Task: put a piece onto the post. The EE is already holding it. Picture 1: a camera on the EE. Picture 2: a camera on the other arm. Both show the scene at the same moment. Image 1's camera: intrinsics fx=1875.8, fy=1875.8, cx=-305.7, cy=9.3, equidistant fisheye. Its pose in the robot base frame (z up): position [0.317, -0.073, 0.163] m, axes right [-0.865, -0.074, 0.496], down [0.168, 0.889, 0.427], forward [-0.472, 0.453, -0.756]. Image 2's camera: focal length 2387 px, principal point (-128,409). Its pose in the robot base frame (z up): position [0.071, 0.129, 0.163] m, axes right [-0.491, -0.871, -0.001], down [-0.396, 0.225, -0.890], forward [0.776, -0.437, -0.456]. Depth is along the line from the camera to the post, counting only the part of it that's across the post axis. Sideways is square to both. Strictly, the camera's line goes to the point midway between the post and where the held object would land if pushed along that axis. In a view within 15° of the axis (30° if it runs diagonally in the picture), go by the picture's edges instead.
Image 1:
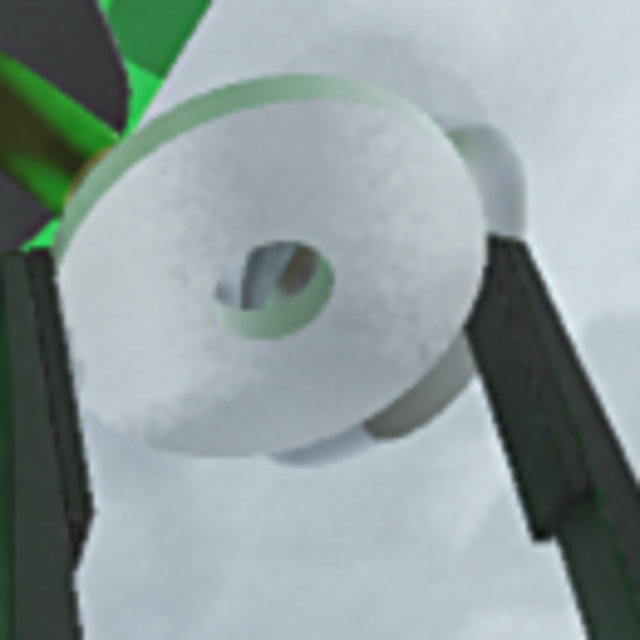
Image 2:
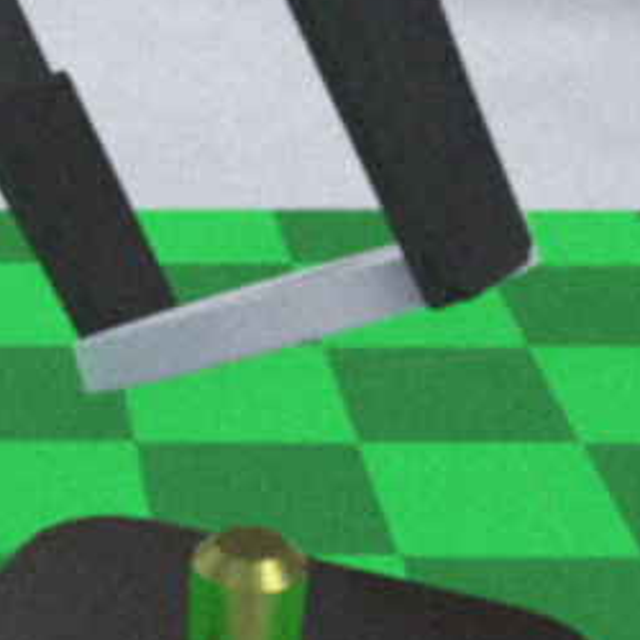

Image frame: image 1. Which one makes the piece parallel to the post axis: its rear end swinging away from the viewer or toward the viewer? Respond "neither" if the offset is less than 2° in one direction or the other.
away
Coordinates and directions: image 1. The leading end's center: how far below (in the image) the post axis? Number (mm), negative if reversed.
-3
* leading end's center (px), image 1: (262,262)
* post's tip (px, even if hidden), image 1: (116,199)
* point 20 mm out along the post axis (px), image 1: (265,313)
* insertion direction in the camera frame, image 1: [-0.50, -0.43, 0.76]
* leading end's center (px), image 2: (309,327)
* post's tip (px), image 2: (251,543)
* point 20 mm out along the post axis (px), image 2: (269,328)
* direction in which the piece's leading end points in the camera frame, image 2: [0.29, 0.96, 0.03]
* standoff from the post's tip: 19 mm
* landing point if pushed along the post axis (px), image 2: (291,526)
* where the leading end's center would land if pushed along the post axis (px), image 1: (120,156)
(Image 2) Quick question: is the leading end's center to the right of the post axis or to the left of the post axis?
right
